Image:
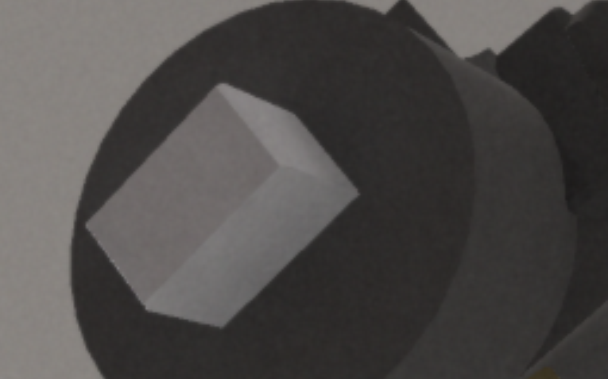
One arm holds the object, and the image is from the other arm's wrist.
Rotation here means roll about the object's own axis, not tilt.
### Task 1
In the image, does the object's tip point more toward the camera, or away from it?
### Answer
Toward

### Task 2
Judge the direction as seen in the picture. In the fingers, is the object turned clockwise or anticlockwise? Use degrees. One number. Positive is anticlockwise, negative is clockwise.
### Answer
7.2

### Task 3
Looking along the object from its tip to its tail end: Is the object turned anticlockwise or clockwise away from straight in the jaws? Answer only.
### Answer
Anticlockwise

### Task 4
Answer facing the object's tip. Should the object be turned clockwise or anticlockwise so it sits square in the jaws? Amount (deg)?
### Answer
Clockwise, 7.2°
